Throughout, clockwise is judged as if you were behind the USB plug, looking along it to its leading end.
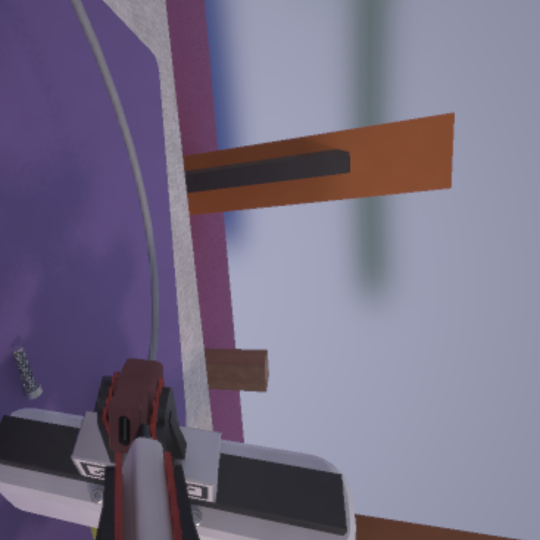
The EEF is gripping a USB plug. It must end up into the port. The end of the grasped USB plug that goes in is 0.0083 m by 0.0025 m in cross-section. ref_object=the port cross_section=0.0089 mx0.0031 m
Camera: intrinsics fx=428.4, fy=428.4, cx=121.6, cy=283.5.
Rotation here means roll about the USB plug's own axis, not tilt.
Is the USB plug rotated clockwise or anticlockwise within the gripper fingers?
clockwise
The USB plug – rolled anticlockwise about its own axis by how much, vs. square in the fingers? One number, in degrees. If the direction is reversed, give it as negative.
-17.7
